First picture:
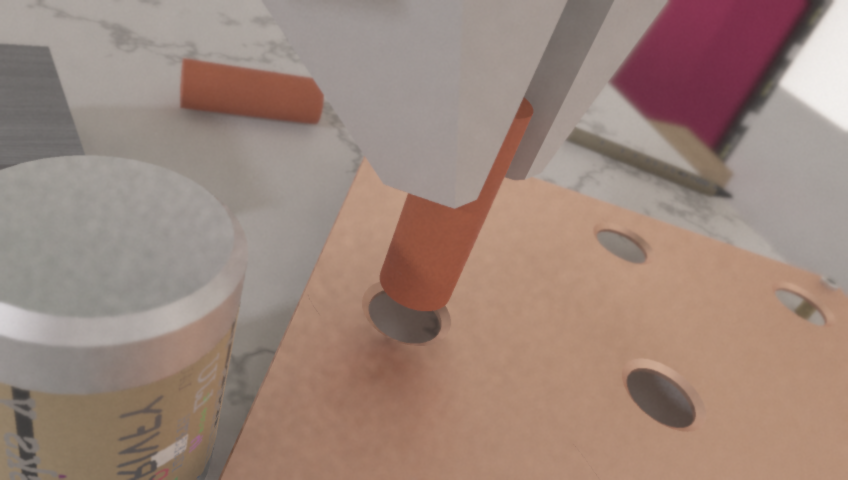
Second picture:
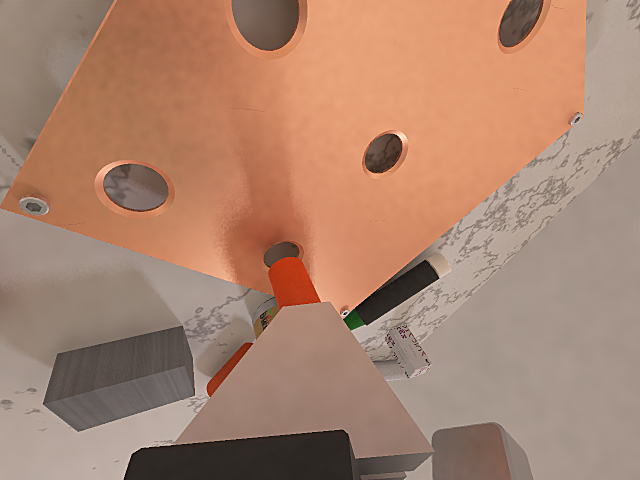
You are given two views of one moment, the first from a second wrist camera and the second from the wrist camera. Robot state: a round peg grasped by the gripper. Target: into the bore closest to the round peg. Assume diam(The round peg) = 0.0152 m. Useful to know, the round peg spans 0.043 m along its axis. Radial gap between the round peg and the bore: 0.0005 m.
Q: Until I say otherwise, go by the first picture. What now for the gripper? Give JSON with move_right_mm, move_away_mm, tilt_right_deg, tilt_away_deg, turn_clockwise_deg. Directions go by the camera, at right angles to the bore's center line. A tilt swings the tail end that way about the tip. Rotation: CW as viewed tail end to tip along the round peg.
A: {"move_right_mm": 0.4, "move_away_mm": -0.2, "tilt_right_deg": 0, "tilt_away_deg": 0, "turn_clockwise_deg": 0}
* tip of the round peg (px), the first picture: (415, 284)
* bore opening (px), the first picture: (407, 310)
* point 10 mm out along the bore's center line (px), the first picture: (421, 275)
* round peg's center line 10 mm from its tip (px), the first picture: (430, 246)
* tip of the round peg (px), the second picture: (286, 270)
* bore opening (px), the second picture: (282, 257)
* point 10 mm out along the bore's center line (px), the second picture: (289, 274)
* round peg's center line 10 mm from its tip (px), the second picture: (293, 288)
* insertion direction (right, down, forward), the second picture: [-0.36, -0.64, 0.67]
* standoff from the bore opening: 7.2 mm
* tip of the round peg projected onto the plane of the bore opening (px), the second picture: (281, 258)
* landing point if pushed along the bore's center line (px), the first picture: (405, 309)
